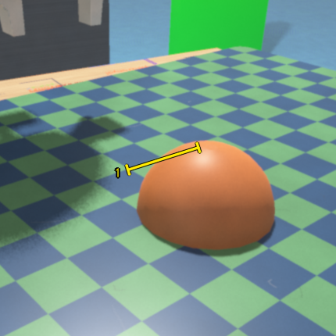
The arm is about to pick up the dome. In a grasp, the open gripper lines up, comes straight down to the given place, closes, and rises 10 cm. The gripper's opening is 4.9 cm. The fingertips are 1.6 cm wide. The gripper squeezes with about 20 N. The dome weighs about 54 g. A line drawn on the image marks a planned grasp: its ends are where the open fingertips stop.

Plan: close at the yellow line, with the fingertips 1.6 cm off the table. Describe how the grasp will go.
It slips out as the fingers close.
